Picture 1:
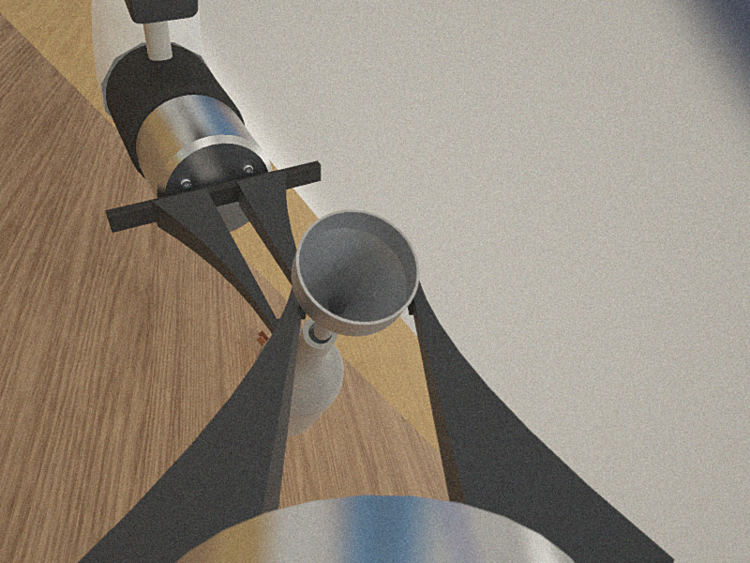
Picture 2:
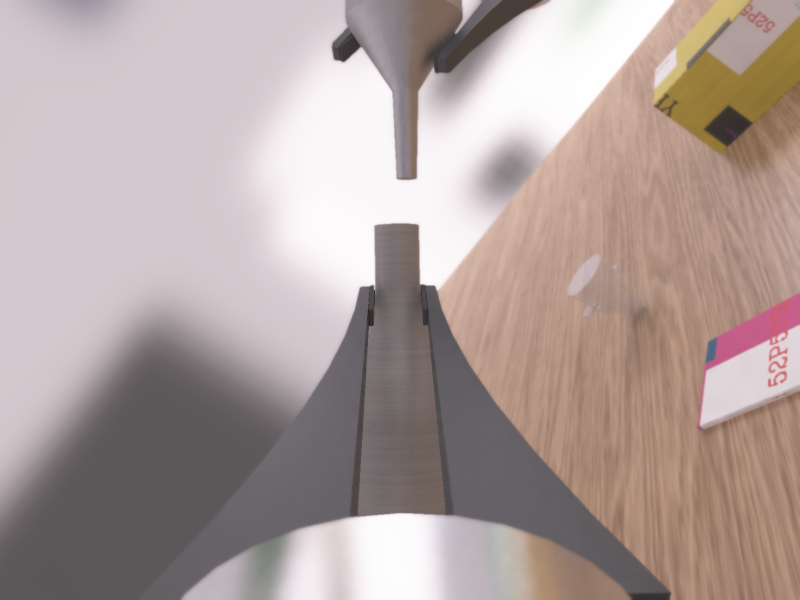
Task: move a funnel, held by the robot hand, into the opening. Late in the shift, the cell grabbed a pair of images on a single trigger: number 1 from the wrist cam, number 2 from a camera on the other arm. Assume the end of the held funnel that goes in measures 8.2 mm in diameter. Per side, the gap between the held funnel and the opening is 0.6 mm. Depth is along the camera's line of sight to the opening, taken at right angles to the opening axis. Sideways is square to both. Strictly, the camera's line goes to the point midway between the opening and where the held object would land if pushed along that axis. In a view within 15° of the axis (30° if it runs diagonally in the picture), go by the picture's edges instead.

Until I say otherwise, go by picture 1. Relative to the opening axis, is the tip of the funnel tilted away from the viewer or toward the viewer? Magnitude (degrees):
0.0°
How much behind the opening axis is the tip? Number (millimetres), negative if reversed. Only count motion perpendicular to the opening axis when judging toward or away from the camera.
-4.9
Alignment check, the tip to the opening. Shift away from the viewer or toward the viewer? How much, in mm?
away, 4.9 mm
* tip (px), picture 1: (322, 331)
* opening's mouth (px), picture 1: (320, 332)
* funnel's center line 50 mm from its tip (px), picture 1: (353, 276)
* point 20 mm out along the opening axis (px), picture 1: (330, 314)
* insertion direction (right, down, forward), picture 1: [-0.26, 0.40, 0.88]
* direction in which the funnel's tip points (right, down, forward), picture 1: [-0.26, 0.40, 0.88]
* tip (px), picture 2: (406, 178)
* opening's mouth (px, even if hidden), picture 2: (396, 225)
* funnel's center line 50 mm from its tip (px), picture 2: (403, 14)
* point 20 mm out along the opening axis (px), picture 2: (395, 158)
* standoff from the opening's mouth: 14.5 mm
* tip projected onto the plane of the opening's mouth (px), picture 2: (407, 226)
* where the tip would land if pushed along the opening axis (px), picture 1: (315, 343)
